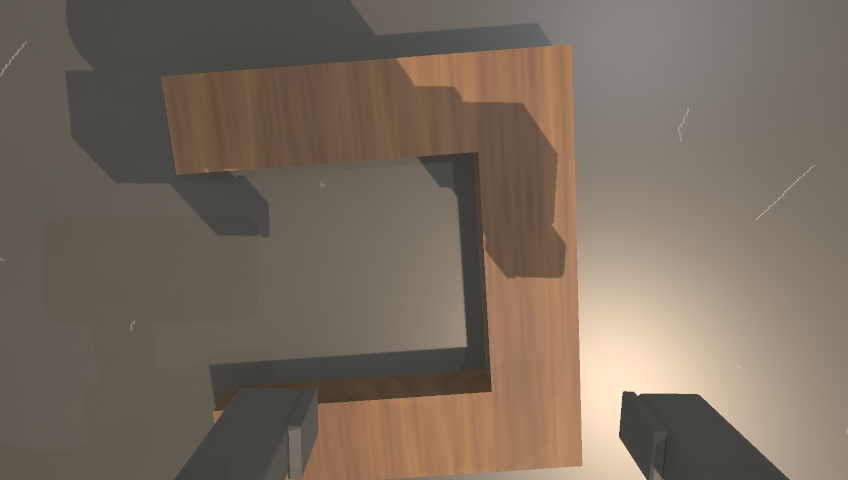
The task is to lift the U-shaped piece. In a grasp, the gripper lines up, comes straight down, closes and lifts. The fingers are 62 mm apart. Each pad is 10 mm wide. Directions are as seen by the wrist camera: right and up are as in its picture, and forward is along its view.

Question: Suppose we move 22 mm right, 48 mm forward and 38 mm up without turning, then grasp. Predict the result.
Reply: It's held firmly, and lifts cleanly.

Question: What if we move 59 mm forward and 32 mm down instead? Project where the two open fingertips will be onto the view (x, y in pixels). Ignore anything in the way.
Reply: [354, 452] and [552, 455]
